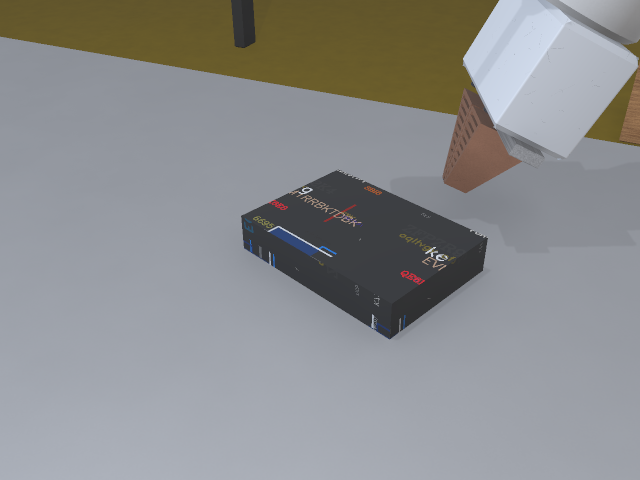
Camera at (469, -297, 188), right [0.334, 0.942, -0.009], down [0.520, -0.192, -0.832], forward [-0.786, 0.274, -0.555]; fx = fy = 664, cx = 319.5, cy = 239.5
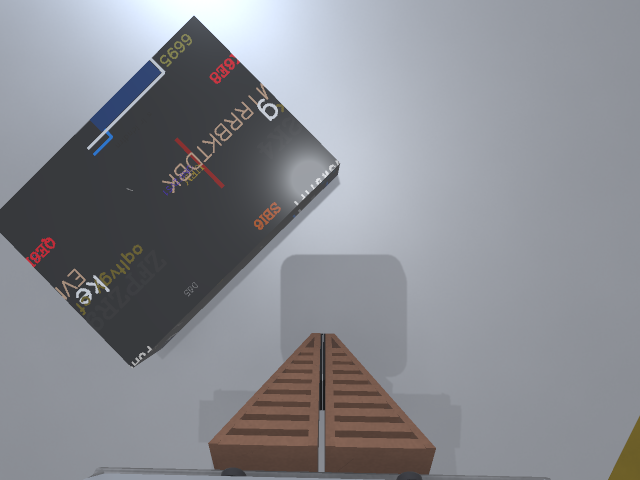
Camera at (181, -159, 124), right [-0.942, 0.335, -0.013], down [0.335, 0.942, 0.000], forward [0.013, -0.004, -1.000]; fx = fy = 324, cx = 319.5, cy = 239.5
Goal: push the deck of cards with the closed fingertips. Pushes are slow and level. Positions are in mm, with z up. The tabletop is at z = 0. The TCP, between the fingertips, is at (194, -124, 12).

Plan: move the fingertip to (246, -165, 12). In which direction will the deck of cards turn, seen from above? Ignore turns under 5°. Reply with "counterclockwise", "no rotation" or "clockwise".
clockwise

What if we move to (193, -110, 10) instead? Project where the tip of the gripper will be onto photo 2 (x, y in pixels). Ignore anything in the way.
(339, 383)
